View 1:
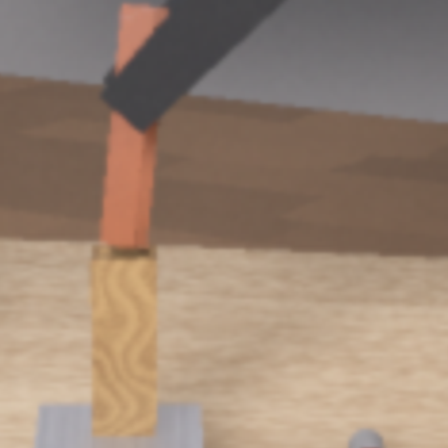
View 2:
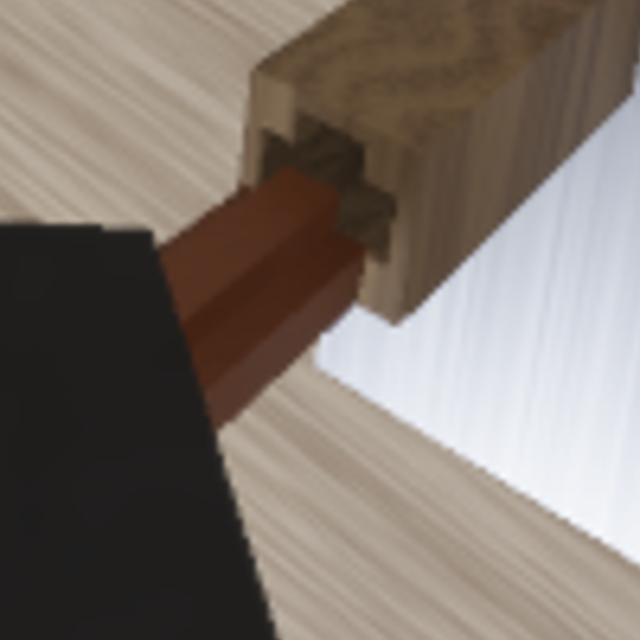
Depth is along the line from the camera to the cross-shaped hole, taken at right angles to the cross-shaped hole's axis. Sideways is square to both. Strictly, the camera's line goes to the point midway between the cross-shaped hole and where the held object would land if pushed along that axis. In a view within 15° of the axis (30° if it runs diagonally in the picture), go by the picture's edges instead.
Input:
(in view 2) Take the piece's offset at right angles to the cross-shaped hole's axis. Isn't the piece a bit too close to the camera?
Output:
No

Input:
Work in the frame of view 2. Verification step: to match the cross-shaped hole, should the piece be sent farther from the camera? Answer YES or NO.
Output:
NO

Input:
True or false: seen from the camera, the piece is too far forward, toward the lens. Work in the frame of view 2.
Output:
False

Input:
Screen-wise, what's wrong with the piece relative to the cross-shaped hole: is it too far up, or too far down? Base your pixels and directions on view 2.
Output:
It's too far down on the screen.

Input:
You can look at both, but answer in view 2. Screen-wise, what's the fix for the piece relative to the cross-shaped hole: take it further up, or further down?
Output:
Take it further up on the screen.

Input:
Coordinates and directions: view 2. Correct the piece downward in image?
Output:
No

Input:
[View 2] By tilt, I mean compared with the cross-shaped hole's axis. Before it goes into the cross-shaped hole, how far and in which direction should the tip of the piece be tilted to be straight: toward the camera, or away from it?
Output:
11° toward the camera

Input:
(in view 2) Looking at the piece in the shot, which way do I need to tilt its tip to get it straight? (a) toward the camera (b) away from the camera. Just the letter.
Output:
a

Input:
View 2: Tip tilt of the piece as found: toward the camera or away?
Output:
As found, the tip is tilted 11° away from the camera.
